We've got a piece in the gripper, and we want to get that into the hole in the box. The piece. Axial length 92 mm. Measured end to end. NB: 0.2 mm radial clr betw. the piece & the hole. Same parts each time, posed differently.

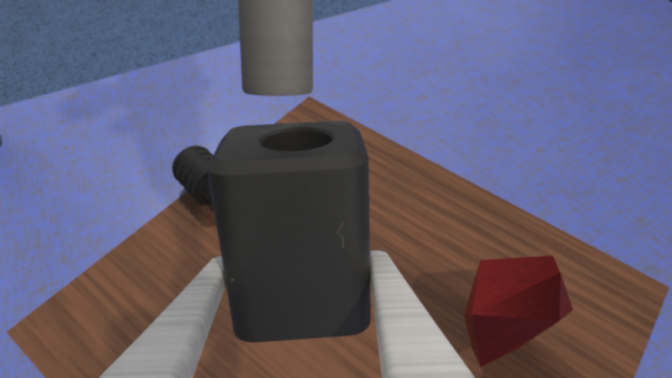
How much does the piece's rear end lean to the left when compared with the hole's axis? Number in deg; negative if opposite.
-3.7
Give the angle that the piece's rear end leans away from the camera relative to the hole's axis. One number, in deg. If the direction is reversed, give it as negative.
6.4
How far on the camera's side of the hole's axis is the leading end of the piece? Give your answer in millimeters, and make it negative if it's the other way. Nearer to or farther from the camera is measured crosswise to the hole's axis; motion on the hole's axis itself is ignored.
-2.0

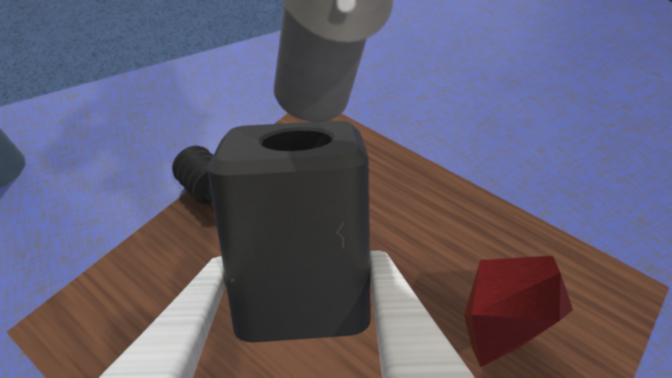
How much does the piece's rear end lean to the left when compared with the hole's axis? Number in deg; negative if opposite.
-11.1
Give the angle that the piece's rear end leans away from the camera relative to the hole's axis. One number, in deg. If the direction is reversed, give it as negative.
-29.8
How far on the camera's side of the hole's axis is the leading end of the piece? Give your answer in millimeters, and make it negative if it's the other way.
4.9

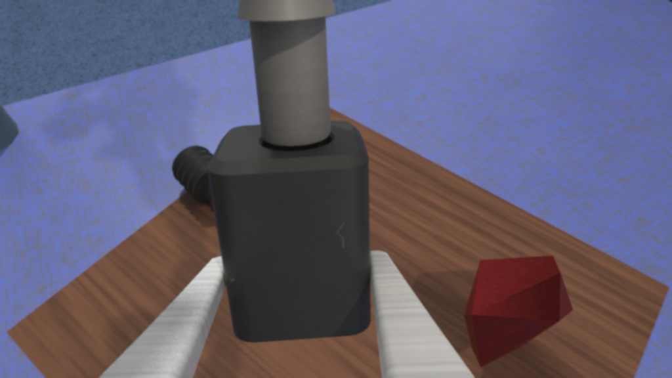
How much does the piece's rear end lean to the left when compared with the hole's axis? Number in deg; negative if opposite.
0.0
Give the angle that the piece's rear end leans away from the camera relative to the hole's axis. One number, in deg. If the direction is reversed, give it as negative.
0.0
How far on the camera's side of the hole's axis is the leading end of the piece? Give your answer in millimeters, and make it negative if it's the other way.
0.0

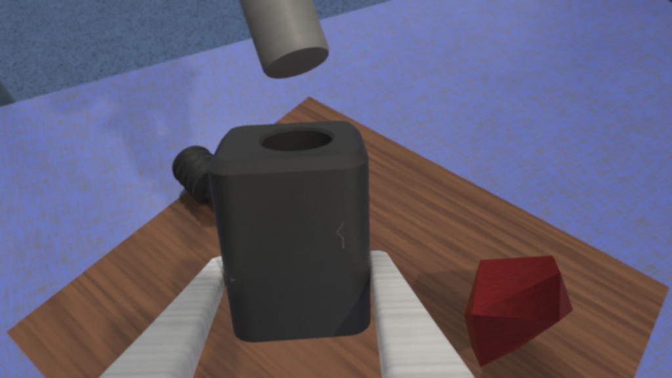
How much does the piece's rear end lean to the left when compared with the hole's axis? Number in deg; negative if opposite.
14.5
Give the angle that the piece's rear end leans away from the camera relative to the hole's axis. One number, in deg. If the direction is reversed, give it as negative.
30.6
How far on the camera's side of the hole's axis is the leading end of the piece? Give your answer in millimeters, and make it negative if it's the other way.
-4.3

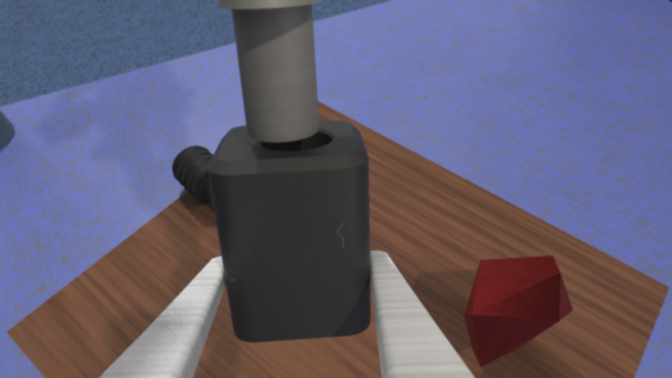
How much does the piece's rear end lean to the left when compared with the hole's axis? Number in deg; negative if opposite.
0.3
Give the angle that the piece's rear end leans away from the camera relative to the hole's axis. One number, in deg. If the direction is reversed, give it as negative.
0.3
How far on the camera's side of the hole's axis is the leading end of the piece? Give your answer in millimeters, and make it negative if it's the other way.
3.4

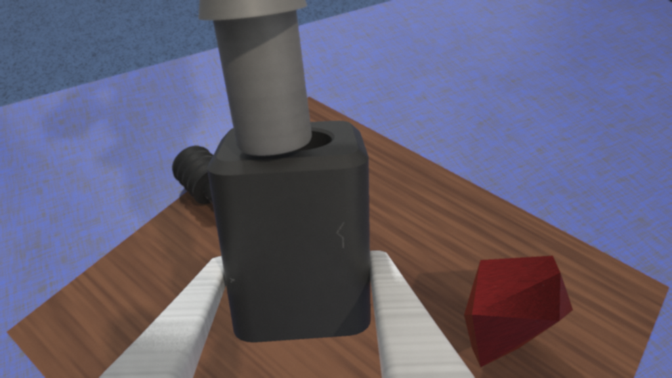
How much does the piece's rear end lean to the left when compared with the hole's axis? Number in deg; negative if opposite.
3.3
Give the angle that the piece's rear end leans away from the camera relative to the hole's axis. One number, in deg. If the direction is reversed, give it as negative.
0.6
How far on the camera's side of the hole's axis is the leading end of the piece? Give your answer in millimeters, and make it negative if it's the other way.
7.3

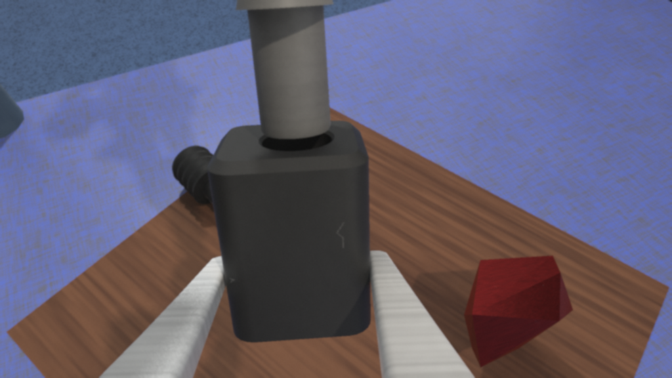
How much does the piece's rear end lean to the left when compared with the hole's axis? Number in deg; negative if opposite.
0.7
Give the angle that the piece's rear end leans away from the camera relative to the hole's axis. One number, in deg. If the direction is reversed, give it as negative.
2.8
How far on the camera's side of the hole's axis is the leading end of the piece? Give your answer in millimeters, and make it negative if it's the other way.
0.1

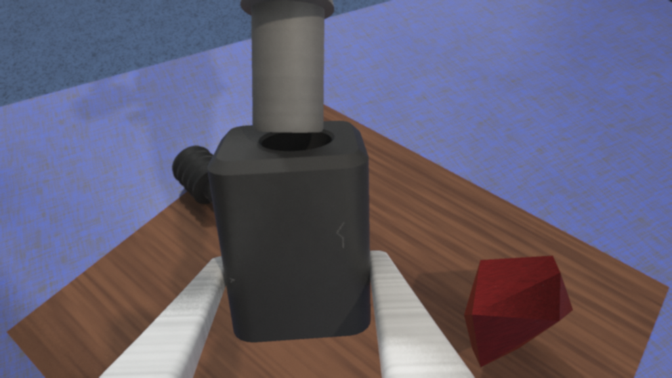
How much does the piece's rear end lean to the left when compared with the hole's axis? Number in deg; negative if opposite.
-4.6
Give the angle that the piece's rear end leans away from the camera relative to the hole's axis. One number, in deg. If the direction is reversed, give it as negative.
15.4
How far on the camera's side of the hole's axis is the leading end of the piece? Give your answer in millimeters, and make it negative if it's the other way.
1.3
